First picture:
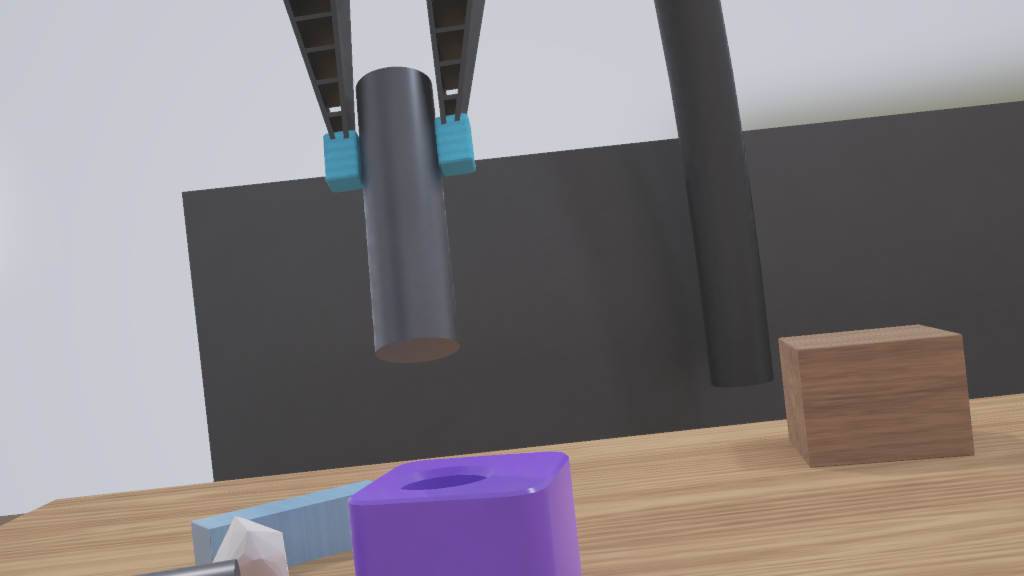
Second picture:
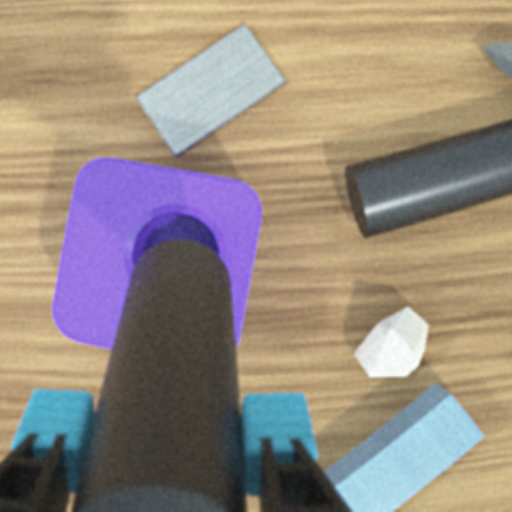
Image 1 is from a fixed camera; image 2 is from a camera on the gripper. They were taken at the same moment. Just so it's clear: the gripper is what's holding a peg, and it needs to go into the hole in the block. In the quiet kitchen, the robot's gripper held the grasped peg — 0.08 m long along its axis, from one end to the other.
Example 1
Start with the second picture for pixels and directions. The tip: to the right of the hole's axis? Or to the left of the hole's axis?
right

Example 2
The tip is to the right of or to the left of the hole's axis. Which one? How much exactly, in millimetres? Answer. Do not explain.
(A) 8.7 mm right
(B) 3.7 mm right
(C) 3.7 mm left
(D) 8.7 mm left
B

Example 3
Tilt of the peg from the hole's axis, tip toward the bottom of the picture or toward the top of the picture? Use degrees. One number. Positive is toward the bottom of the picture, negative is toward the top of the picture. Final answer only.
-20

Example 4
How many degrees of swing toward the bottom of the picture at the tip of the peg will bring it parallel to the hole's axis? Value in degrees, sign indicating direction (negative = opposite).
+20

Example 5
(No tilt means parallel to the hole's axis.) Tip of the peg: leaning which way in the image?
Left

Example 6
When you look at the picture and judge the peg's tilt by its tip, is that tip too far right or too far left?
The tip is too far left.

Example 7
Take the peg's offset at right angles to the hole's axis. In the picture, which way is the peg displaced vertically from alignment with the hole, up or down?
Down

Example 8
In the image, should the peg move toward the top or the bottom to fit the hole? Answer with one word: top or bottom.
top

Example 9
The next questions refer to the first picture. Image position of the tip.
x=417, y=350

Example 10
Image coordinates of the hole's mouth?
x=443, y=477

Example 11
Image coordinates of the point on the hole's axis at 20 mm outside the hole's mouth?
x=434, y=400

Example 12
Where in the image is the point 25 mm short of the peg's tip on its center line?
x=409, y=262

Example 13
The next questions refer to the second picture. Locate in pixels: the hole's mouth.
x=175, y=256

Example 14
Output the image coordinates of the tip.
x=180, y=287

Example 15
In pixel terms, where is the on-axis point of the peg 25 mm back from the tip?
x=175, y=342

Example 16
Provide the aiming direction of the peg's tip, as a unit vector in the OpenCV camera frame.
[0.01, -0.18, 0.98]

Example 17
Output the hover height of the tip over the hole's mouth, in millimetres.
32.8

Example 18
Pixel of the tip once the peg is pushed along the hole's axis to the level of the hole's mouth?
x=189, y=278

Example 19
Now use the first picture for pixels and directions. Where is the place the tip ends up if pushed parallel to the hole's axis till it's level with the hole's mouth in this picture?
x=431, y=474

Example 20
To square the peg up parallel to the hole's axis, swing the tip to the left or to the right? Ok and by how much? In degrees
1 degree right
